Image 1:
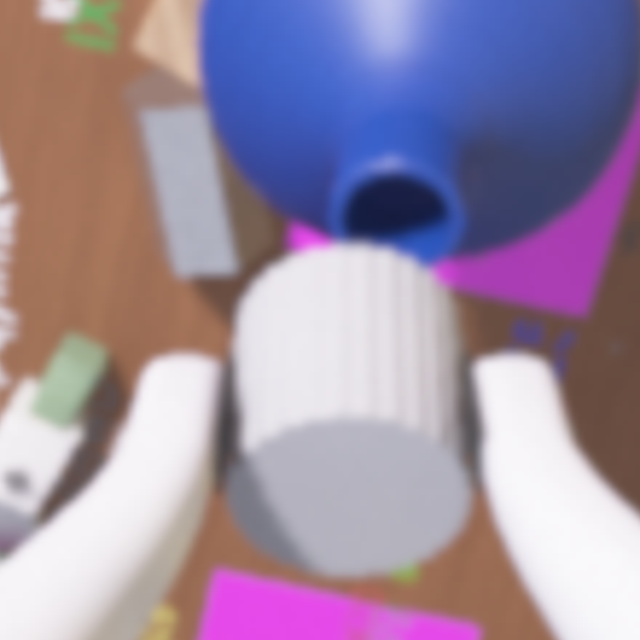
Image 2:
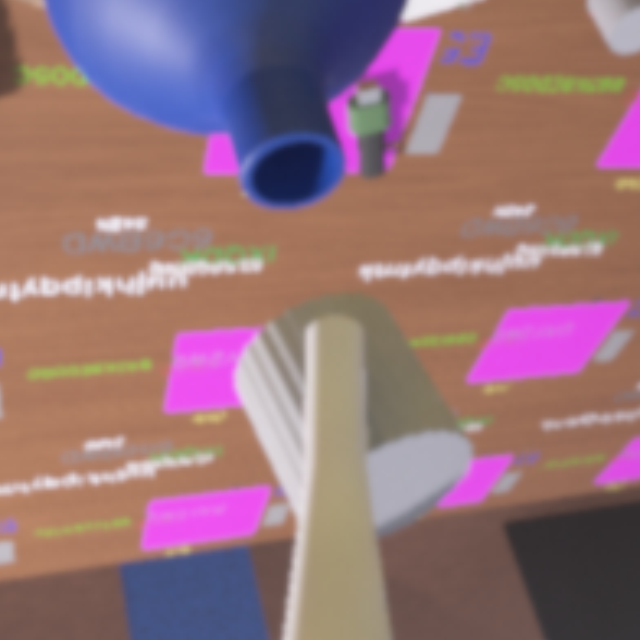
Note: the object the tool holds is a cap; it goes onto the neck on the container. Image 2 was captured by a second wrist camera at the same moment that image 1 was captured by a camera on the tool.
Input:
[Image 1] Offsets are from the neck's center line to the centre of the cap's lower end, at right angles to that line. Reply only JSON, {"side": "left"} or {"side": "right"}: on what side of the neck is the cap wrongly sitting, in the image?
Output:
{"side": "left"}

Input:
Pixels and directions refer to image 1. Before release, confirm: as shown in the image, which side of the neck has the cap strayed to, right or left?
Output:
Left

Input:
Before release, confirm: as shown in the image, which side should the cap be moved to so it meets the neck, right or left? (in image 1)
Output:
Right

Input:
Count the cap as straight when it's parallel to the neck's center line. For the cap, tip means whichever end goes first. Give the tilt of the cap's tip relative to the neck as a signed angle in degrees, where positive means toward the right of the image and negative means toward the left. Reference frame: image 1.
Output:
-6°

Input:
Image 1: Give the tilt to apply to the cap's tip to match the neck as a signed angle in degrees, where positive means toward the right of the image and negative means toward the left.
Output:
+6°

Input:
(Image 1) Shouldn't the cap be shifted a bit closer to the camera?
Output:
No

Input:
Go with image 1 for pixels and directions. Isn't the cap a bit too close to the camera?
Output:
Yes

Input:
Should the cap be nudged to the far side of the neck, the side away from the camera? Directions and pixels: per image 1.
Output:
Yes

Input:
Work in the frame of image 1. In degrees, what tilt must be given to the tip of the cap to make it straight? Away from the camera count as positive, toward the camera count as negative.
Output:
+9°

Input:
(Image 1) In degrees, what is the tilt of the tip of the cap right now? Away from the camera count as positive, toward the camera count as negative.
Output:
-9°

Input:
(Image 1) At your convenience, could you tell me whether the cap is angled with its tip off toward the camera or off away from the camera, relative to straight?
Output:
Toward
